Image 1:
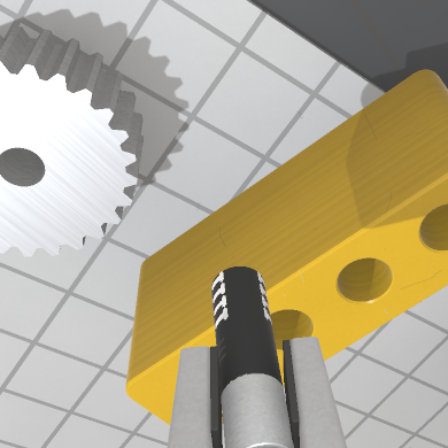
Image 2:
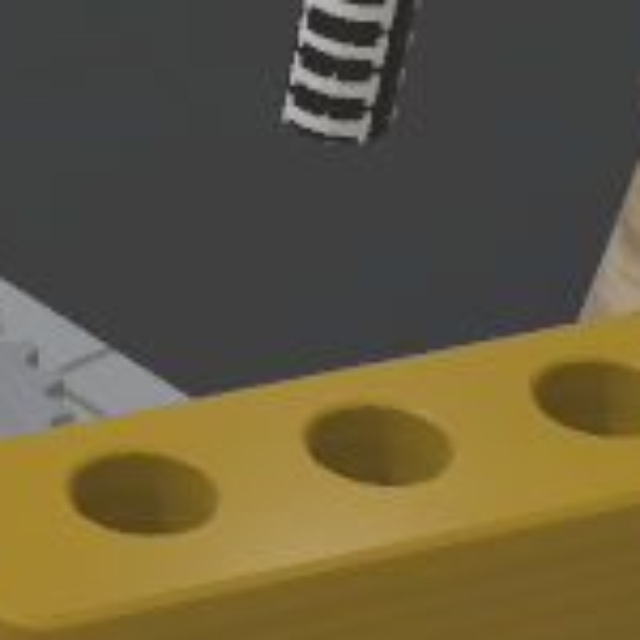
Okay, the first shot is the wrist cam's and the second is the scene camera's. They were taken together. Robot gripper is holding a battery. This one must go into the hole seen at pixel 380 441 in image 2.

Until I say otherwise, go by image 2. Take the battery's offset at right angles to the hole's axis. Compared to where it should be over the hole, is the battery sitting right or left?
left

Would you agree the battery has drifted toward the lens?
No

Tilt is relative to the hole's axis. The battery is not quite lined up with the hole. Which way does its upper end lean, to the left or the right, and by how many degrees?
To the right, 3°

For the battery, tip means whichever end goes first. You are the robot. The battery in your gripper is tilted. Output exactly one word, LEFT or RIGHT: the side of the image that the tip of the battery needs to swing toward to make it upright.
RIGHT
